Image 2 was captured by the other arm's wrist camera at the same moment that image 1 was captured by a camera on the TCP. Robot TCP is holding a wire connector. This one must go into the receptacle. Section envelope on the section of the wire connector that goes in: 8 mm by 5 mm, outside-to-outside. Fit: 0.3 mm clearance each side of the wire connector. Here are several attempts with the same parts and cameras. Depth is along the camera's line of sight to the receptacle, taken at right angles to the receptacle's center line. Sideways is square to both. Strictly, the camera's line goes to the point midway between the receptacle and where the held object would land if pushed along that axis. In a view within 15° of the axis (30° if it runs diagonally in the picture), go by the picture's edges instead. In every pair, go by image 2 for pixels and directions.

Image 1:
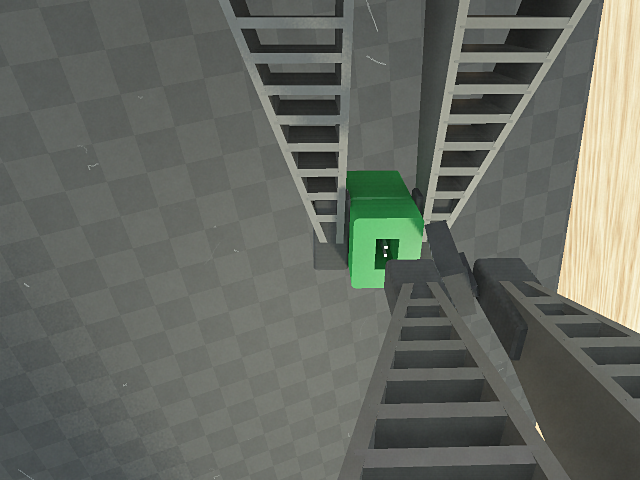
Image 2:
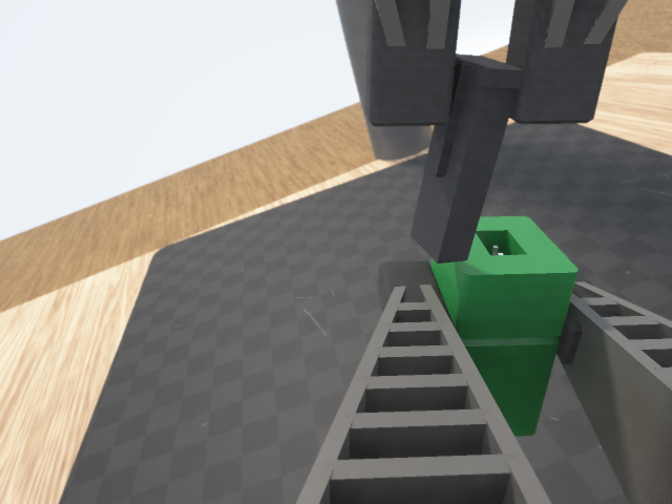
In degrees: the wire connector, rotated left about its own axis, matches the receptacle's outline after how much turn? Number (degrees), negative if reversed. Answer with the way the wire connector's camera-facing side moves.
+18
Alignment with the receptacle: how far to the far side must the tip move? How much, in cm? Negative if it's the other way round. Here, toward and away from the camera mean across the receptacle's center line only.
+0.94
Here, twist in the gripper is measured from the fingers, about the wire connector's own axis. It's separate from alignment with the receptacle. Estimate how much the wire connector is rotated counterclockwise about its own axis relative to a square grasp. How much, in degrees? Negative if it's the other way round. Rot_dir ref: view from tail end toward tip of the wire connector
+18
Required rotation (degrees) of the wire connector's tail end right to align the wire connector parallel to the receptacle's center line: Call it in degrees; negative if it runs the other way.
-7
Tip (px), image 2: [437, 249]
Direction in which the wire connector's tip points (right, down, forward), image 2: [-0.11, 0.86, 0.50]

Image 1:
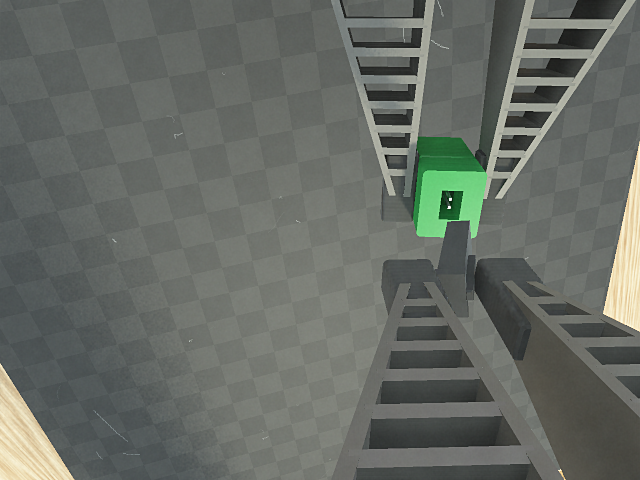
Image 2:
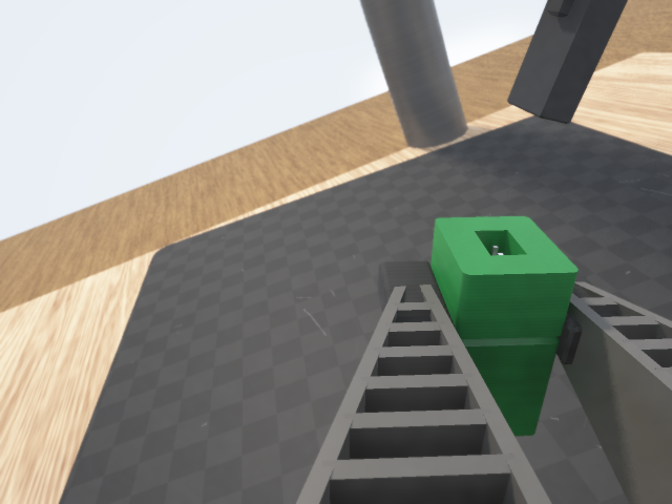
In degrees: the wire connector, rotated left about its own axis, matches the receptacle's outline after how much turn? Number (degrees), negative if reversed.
+12
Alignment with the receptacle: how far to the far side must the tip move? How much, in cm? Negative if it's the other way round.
+0.05
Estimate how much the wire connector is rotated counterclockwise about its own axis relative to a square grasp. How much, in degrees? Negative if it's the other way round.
+12
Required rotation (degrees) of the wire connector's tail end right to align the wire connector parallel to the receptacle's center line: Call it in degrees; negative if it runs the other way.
-13
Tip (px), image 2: [536, 113]
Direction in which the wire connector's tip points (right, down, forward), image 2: [-0.24, 0.86, 0.45]

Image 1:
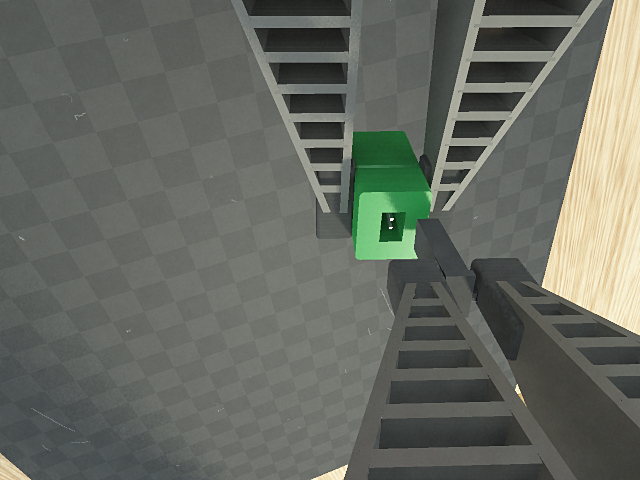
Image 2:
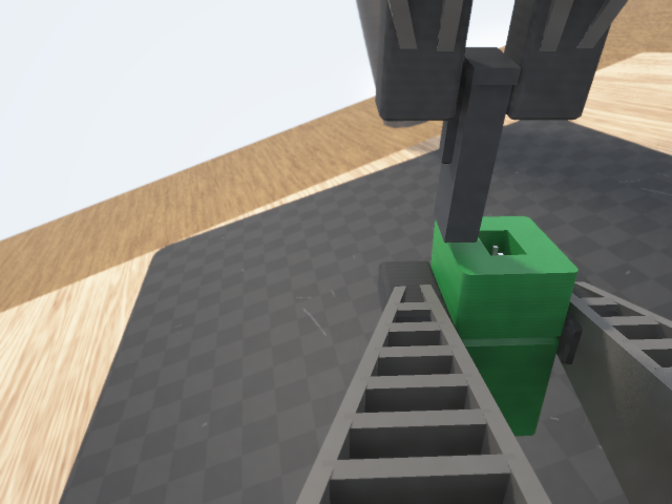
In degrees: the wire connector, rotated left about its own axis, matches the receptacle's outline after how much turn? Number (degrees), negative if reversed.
0
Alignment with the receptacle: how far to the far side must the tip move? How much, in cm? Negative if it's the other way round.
+0.24
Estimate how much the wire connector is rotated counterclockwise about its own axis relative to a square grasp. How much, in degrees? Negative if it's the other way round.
0
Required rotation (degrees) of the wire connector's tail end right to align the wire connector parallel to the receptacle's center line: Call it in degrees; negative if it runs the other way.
-4
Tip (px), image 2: [454, 228]
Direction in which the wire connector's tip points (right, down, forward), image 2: [-0.01, 0.80, 0.60]
